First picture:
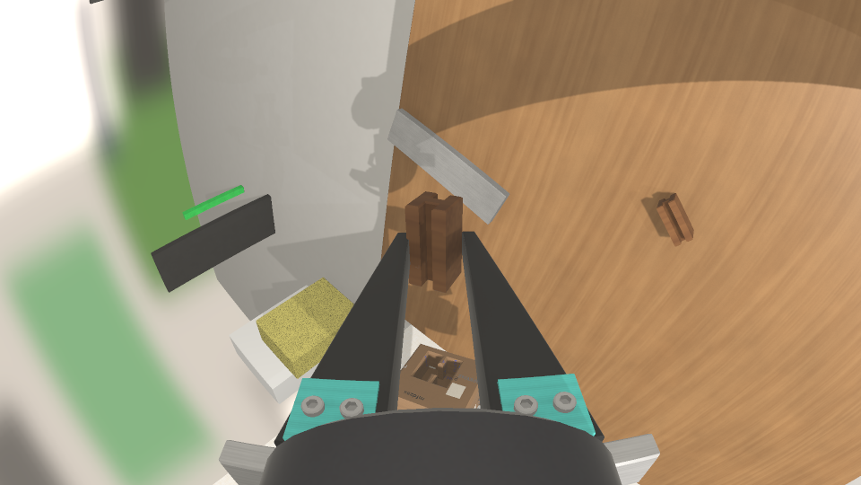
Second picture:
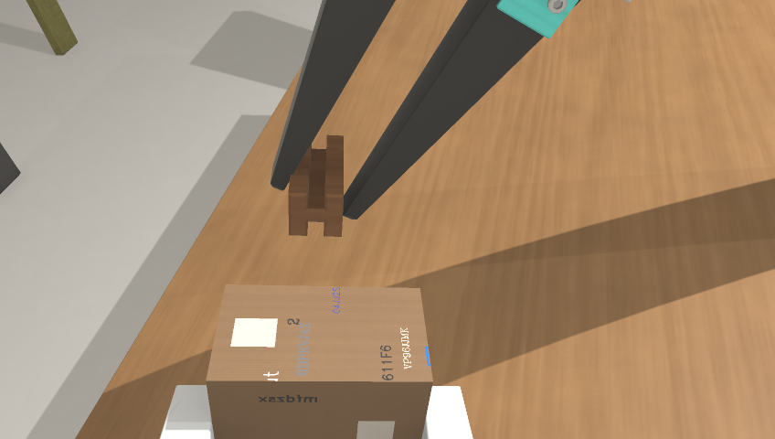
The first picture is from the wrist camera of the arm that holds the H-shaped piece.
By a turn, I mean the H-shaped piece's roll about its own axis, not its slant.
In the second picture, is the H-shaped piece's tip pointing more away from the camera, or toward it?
Toward

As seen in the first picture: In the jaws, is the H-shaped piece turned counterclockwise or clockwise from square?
Clockwise

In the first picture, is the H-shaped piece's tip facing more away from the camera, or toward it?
Away
